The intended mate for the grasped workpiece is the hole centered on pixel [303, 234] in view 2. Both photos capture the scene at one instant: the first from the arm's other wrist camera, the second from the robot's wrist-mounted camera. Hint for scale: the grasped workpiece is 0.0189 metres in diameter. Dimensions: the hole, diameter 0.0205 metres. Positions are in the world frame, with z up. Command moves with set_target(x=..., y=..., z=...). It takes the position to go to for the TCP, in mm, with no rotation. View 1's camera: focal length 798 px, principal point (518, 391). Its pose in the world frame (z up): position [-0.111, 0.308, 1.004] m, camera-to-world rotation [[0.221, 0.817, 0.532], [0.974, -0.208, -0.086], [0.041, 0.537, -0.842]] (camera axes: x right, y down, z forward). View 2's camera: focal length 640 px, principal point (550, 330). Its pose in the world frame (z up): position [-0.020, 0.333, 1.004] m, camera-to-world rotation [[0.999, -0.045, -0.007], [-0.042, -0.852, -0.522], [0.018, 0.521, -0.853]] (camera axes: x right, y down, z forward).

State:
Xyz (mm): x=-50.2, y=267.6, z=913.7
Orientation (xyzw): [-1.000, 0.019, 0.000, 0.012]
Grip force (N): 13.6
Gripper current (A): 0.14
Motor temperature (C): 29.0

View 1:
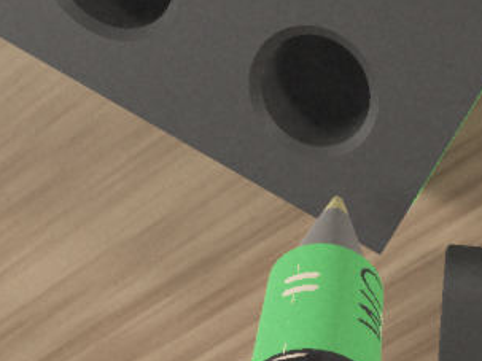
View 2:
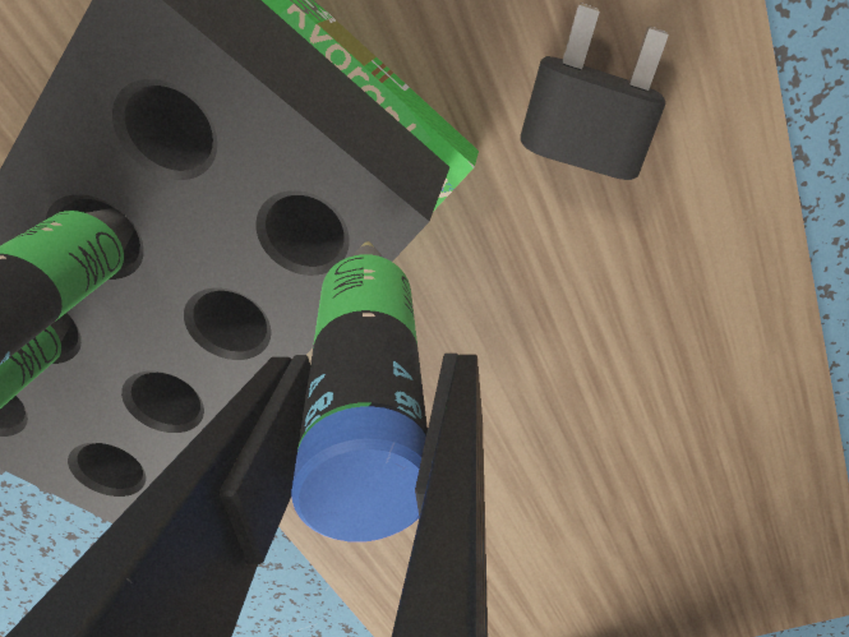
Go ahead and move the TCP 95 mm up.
set_target(x=-50.2, y=267.6, z=1008.7)

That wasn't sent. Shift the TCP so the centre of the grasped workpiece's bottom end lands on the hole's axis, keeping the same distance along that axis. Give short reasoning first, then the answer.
Now at x=-50.2, y=267.6, z=913.7
Move by x=-18.5, y=1.0, z=0.0
x: -50.2 - 18.5 = -68.7
y: 267.6 + 1.0 = 268.6
z: 913.7 + 0.0 = 913.7
Final answer: set_target(x=-68.7, y=268.6, z=913.7)
